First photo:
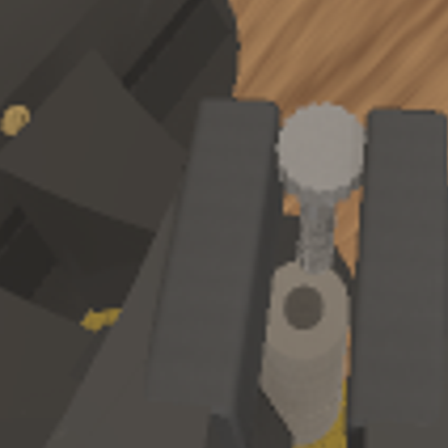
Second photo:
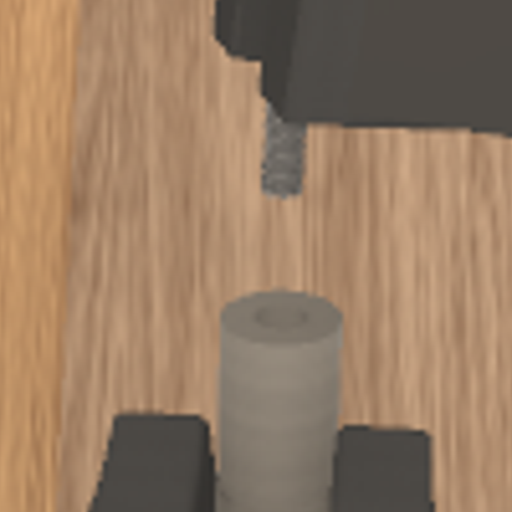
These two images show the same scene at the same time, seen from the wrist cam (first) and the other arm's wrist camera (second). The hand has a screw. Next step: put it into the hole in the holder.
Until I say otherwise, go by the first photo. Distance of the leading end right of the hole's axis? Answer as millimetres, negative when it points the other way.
1.1
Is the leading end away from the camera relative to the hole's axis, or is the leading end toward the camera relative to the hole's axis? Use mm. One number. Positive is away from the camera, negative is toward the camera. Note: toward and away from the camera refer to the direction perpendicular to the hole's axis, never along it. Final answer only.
0.0
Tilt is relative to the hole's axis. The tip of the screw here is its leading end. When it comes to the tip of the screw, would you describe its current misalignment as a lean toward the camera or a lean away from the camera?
Away
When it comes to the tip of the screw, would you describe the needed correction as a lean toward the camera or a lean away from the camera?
Toward
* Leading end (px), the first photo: [315, 258]
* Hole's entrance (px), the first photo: [303, 307]
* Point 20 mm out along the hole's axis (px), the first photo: [307, 216]
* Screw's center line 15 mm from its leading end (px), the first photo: [319, 188]
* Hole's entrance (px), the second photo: [281, 316]
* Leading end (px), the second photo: [281, 191]
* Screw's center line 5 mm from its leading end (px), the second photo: [284, 138]
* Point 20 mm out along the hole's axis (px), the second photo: [288, 102]
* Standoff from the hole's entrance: 11.4 mm
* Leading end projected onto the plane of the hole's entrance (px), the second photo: [277, 311]
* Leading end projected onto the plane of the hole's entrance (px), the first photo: [312, 308]
